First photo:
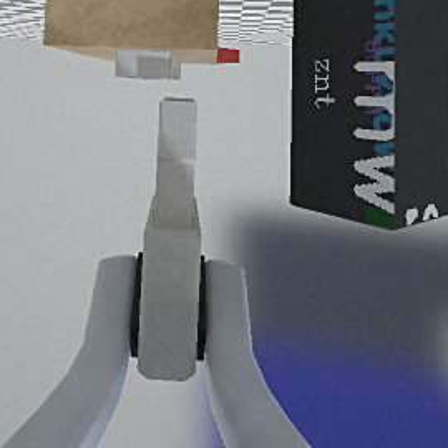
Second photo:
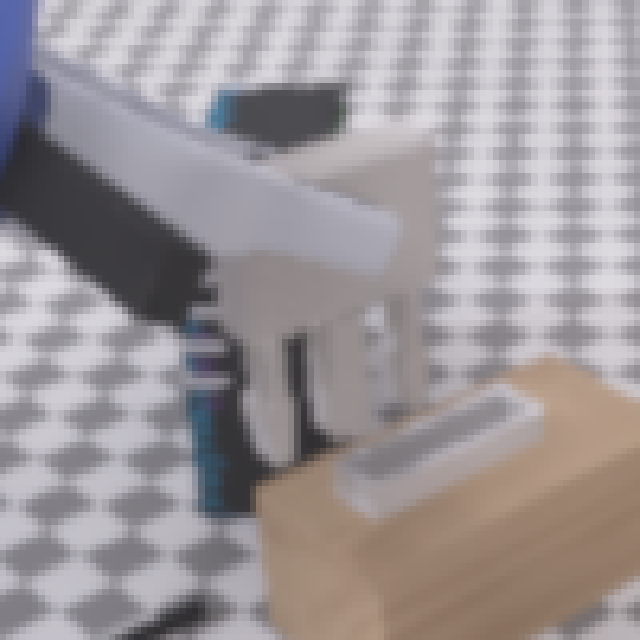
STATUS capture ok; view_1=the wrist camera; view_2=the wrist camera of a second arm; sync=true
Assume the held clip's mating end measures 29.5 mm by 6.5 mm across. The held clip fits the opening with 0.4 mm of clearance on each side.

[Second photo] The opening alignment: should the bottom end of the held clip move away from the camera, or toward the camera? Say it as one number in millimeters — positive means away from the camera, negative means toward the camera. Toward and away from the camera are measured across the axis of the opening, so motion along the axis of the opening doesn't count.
+2
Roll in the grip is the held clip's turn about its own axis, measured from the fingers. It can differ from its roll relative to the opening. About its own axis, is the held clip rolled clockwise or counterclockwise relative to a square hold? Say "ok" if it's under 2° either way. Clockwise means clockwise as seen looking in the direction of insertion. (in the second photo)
ok
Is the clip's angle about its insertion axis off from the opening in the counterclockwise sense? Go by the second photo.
No.
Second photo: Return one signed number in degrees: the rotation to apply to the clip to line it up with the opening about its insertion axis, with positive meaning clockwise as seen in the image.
-4
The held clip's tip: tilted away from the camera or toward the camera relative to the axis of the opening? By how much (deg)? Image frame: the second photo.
Away, 1°
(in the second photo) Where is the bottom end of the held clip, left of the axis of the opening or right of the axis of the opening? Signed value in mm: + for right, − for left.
-15
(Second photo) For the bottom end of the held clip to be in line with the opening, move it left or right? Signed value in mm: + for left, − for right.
-15
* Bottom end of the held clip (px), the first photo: [178, 99]
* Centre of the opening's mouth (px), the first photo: [152, 78]
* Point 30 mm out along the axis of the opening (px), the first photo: [147, 216]
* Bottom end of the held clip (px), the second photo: [342, 426]
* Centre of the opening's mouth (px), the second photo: [440, 435]
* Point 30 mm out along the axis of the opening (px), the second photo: [431, 258]
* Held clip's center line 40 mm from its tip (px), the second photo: [324, 182]
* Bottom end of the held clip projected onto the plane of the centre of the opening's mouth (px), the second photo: [344, 449]
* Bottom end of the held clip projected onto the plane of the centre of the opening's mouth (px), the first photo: [179, 79]
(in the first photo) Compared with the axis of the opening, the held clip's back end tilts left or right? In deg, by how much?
Left, 1°
